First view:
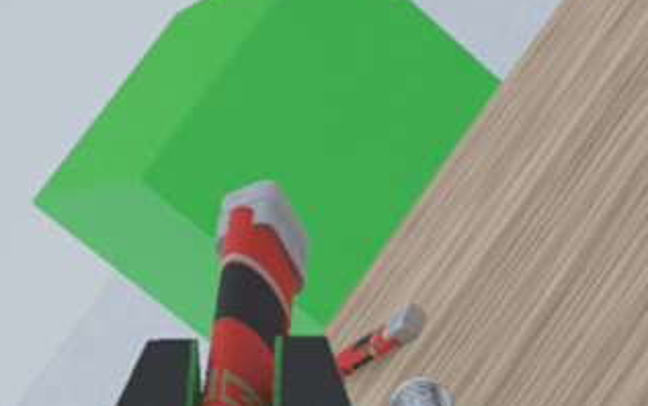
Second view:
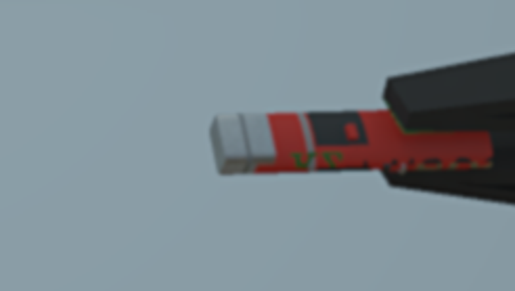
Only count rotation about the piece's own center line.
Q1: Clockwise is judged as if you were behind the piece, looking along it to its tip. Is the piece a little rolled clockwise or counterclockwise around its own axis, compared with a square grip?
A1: Counterclockwise
